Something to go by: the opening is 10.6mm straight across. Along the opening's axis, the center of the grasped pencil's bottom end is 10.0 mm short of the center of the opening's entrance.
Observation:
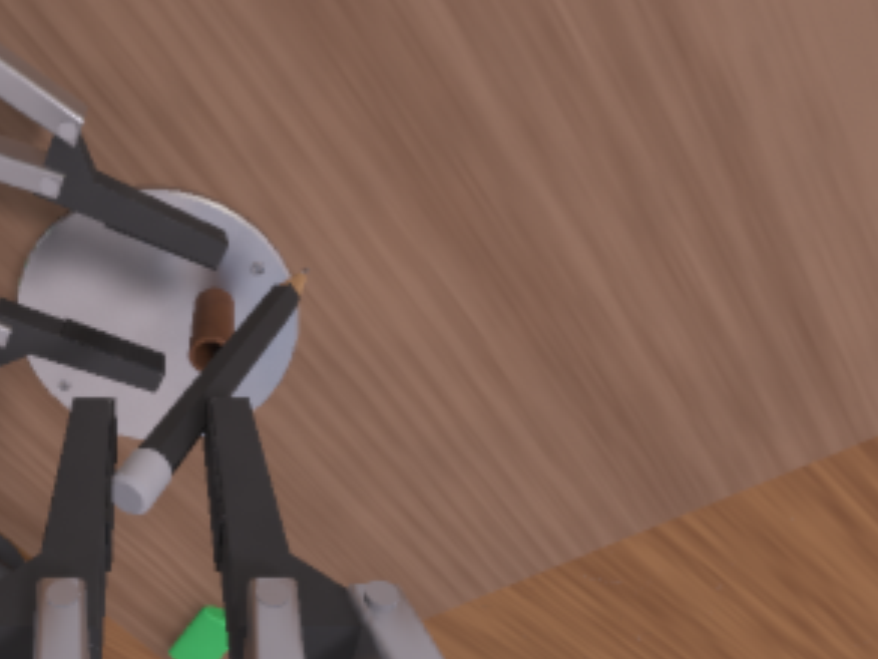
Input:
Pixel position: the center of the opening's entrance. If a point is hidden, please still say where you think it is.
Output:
(210, 356)
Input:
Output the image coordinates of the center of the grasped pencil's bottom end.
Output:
(306, 269)
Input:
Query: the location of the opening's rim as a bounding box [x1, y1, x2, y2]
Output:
[193, 341, 227, 371]
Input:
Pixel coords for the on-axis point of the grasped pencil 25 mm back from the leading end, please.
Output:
(275, 308)
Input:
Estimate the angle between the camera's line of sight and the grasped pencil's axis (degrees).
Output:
28 degrees
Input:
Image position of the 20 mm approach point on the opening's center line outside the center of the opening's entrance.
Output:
(207, 393)
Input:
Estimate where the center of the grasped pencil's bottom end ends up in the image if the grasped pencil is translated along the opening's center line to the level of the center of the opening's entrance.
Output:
(304, 253)
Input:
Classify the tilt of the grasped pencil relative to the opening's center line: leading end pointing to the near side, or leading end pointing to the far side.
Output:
far side
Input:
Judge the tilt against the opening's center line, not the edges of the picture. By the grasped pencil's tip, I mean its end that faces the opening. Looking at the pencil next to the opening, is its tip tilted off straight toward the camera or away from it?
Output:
Its tip is tilted off away from the camera.
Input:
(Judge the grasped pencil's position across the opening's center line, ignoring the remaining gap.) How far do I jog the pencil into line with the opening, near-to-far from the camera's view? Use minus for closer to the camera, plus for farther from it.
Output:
+32.3 mm
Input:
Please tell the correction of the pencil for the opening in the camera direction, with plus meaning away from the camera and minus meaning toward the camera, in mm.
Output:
+32.3 mm
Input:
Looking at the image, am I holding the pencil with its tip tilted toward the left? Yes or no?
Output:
No
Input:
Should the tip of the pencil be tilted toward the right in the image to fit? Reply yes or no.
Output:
no
